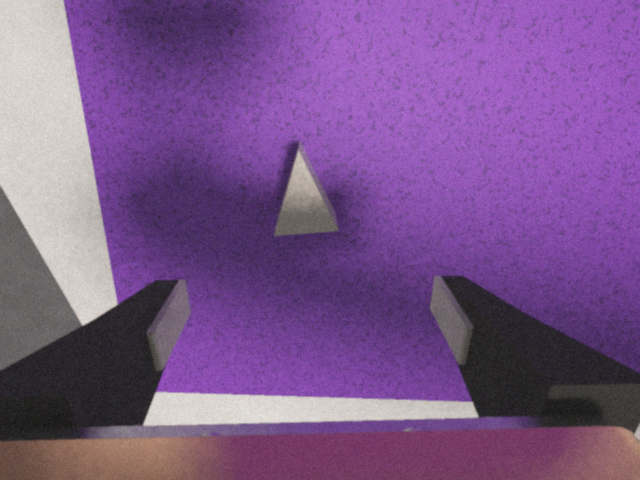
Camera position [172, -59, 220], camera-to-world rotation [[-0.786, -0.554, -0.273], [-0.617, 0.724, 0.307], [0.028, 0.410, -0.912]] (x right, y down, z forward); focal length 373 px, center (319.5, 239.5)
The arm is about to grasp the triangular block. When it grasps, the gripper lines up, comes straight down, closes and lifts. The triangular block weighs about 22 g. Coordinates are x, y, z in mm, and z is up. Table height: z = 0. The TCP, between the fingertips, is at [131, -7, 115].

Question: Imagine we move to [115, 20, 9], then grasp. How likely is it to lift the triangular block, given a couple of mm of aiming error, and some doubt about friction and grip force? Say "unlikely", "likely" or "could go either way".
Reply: unlikely
